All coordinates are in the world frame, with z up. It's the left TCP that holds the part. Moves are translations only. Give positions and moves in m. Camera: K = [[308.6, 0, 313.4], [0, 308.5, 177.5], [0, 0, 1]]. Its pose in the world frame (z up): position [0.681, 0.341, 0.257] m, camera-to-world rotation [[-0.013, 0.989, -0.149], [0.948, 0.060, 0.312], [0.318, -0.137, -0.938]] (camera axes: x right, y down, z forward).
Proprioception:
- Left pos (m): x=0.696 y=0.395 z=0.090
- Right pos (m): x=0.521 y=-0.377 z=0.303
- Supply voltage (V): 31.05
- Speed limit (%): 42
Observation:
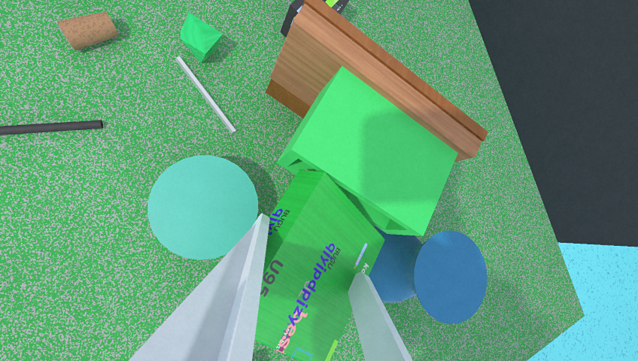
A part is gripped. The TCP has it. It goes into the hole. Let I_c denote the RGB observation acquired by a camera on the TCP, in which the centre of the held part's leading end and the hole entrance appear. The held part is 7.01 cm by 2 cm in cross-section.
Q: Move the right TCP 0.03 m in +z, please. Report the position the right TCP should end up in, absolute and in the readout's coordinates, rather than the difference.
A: x=0.521 y=-0.377 z=0.333
